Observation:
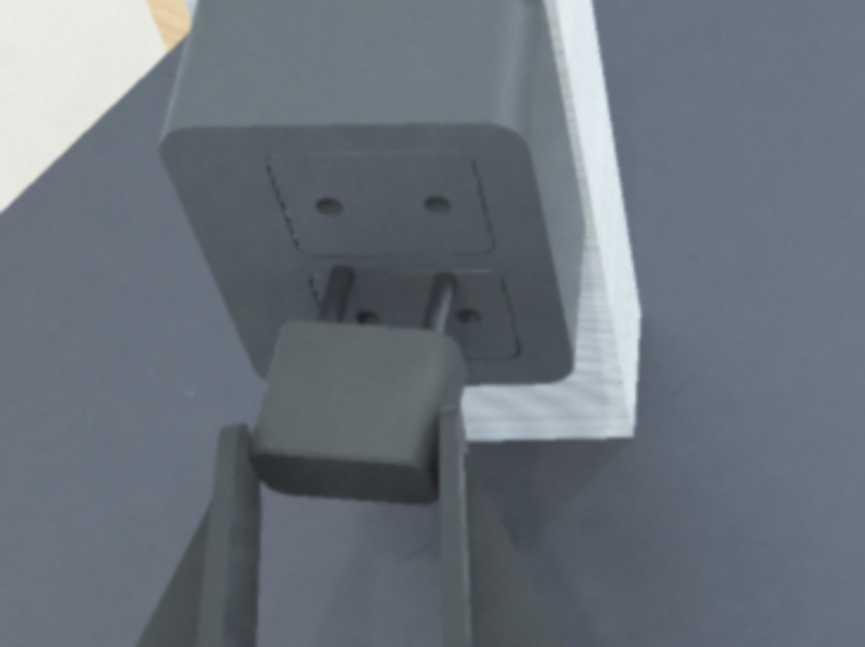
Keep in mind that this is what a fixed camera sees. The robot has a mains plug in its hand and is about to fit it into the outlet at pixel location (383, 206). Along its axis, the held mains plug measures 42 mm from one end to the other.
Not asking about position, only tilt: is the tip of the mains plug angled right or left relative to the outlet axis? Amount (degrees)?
Right, 4 degrees
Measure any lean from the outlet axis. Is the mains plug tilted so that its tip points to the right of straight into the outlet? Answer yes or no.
yes
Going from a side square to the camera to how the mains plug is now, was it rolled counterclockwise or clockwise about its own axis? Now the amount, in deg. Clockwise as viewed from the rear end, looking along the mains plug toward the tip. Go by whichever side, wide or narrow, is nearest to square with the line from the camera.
Counterclockwise, 19 degrees
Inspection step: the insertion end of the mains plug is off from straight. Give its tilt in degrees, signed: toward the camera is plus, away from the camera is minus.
8°
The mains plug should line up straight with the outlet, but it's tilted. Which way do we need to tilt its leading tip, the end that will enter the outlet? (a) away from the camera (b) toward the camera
a
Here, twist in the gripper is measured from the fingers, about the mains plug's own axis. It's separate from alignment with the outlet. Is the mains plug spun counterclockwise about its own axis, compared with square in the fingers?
Yes
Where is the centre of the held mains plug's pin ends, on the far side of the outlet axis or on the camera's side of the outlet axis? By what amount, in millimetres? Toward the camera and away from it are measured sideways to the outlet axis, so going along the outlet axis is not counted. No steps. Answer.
Far side, 16.8 mm
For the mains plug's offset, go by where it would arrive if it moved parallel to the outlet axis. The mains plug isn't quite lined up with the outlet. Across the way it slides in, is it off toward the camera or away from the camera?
away
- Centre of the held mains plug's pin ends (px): (395, 273)
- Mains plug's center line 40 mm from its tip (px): (346, 467)
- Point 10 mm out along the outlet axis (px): (376, 249)
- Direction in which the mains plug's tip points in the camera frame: [0.07, -0.86, 0.50]
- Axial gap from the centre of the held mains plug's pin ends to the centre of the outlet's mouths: 1.5 mm
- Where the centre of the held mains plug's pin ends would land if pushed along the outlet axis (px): (396, 266)
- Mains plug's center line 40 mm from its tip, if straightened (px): (367, 455)
